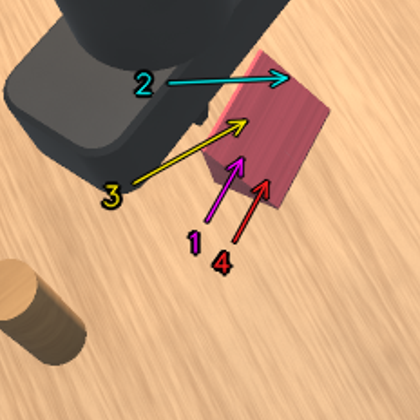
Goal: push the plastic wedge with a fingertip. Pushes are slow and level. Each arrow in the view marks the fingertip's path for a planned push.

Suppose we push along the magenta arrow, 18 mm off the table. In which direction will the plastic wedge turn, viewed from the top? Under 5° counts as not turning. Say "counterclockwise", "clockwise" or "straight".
straight

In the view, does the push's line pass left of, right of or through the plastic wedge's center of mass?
Through it

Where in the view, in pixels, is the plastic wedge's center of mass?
[261, 130]

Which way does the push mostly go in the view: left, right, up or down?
up
